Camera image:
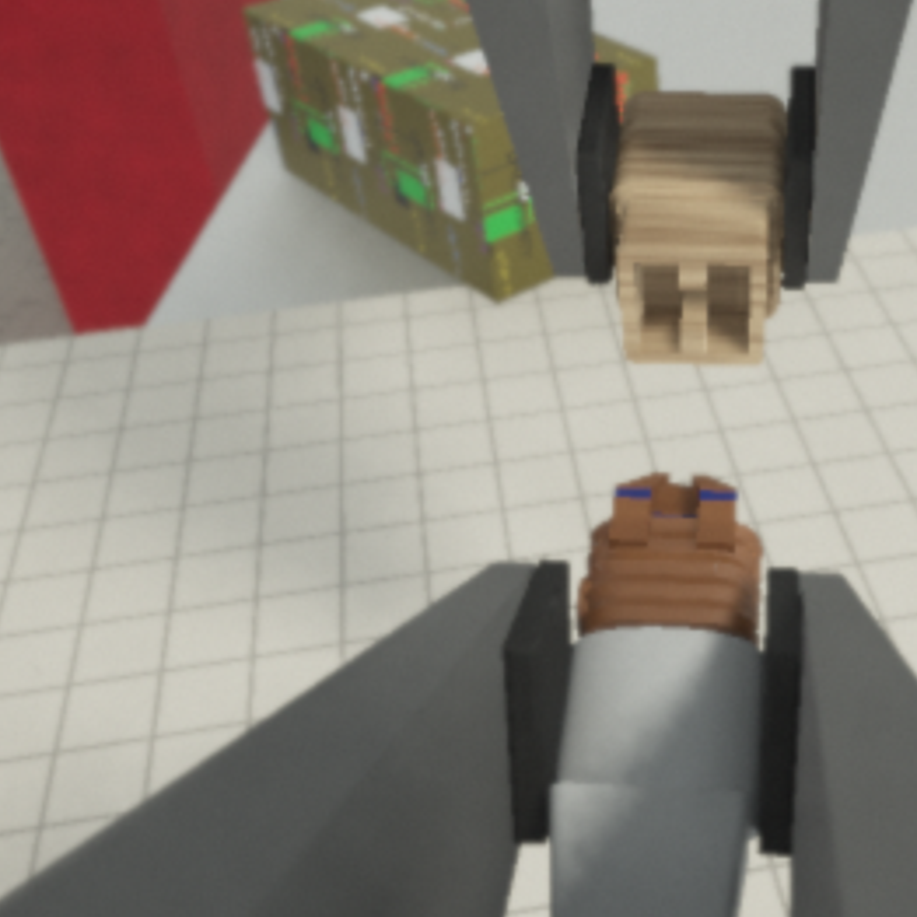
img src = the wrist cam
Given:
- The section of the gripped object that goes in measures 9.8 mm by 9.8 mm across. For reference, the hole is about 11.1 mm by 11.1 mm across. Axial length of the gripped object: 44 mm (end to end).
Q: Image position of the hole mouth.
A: (692, 310)
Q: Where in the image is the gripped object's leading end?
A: (680, 490)
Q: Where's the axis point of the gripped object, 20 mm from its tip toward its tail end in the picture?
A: (664, 689)
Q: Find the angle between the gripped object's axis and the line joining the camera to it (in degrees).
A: 49
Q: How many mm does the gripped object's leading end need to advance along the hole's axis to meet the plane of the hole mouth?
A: 26 mm
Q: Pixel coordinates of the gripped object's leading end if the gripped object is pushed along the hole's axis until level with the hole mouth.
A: (697, 287)
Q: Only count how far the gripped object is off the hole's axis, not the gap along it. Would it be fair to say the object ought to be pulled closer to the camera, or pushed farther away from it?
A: pushed
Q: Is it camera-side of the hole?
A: Yes.
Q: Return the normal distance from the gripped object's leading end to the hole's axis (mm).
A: 3
